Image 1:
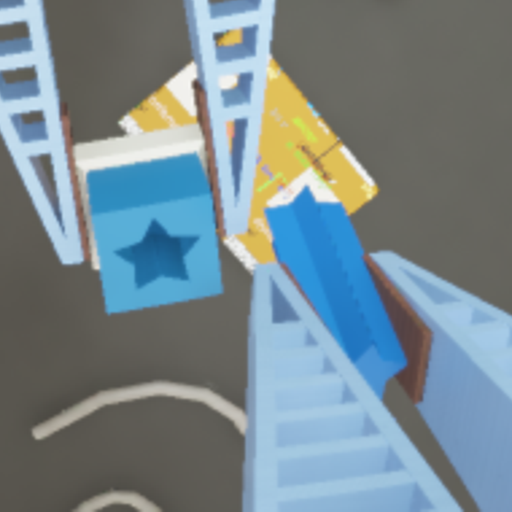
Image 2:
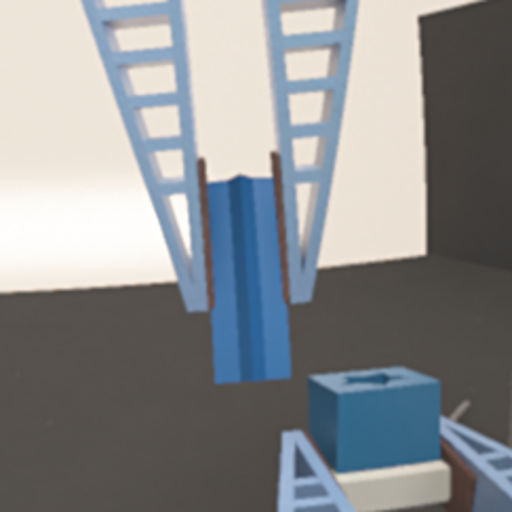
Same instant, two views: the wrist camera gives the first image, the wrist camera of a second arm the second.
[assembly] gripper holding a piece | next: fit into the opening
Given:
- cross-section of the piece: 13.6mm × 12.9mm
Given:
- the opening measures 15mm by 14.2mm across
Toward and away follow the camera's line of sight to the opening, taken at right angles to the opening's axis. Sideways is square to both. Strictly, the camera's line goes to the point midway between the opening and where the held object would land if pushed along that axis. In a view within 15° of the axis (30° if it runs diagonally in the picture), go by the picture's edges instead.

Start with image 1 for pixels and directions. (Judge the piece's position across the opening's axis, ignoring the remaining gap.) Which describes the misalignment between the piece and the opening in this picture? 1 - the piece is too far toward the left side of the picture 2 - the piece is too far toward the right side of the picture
2
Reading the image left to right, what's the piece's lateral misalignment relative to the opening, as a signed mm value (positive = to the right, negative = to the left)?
+24 mm
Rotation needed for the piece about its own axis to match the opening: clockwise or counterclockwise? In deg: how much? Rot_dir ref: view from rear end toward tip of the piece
Counterclockwise, 11 degrees
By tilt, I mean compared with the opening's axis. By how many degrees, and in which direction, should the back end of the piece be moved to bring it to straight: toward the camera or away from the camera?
9°, toward the camera
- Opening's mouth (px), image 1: (158, 255)
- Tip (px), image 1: (300, 216)
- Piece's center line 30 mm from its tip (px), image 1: (349, 343)
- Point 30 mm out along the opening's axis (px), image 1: (181, 365)
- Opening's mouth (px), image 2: (371, 379)
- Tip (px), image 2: (253, 380)
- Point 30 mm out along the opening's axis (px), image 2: (367, 223)
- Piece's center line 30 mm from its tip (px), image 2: (243, 219)
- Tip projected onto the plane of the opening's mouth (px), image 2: (253, 393)
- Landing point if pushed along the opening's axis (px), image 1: (297, 208)
